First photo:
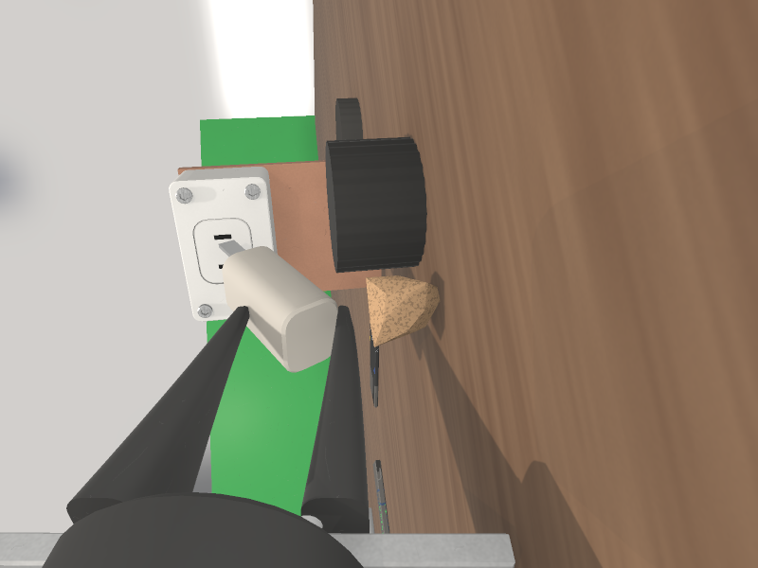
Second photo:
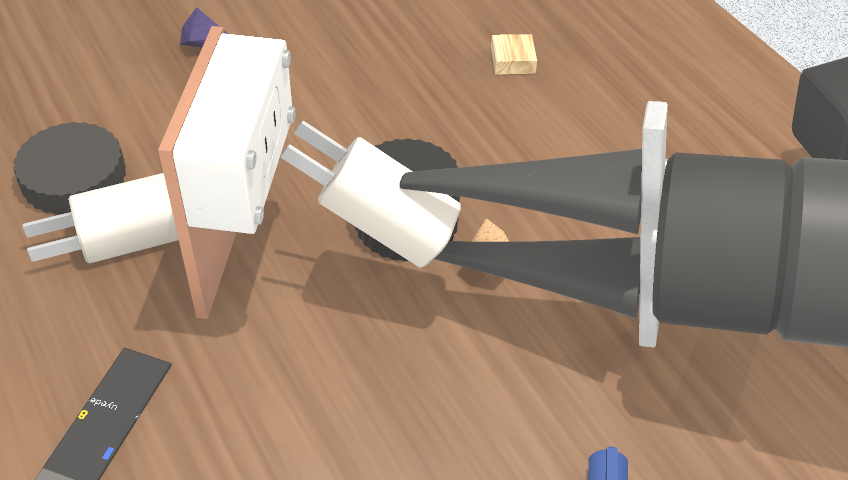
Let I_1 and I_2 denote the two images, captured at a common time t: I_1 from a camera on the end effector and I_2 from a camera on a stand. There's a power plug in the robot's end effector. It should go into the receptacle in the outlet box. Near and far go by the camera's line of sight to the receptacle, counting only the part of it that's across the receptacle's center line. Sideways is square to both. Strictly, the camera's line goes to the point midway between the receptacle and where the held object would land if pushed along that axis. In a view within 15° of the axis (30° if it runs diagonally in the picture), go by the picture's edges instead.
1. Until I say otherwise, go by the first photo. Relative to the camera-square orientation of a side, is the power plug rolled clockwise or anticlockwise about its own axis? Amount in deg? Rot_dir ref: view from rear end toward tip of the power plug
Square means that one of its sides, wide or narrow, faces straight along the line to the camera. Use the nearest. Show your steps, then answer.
Across its tip, its midline runs from (220, 259) to (235, 255)
Square to the camera, that would run from (222, 263) to (233, 251)
So it's rolled about 33° clockwise
=> clockwise, 33°
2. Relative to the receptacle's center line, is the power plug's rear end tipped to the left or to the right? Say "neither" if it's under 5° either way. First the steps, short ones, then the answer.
Tip at (228, 257)
50 mm back along its center line: (292, 318)
If it were straight, that would be at (208, 316)
The difference has a component of 81.9 px to the right
At about 3.23 px/mm, that's 81.9 / 3.23 = 25.4 mm
Its rear end leans asin(25.4 / 50) = 31° that way, so its tip points to the left
=> right
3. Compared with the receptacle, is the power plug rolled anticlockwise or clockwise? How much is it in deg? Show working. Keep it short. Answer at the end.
Across its tip, its midline runs from (220, 259) to (235, 255)
Matched to the receptacle, that would run from (220, 259) to (235, 255)
So it's rolled about 0°
=> 0°
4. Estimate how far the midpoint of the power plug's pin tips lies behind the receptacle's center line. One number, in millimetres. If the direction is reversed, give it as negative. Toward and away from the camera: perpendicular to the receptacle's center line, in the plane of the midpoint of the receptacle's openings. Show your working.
The first photo: tip at (228, 257), receptacle at (225, 251)
The second photo: tip at (291, 138), receptacle at (270, 131)
Let g be the gap along the axis, d the offset away from the first photo's camera, and s the offset to the right in the first photo
s ≈ 1.8 mm
In the first photo it looks 1.8 mm out along the axis: 0.37 g + 0.93 d - 0.01 s = 1.8
In the second photo it looks 7.0 mm out along the axis: 0.98 g - 0.21 d + 0.07 s = 7.0
Solving: g = 6.8 mm, d = -0.8 mm
=> -0.8
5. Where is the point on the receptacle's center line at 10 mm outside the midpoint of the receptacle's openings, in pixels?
(221, 260)
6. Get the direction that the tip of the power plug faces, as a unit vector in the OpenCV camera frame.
[-0.62, -0.43, 0.66]
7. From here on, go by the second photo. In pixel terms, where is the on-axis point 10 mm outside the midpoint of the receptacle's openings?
(299, 135)
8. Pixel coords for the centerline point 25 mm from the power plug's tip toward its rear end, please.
(353, 178)
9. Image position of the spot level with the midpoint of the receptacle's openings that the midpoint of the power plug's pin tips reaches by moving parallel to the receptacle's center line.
(271, 136)
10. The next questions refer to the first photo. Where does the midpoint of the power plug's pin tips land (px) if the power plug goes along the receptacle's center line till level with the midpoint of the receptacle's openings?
(230, 251)
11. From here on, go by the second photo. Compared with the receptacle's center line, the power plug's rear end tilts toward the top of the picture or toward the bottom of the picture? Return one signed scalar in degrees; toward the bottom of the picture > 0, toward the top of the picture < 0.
+27
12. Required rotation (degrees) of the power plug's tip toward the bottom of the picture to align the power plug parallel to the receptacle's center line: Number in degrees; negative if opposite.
+27
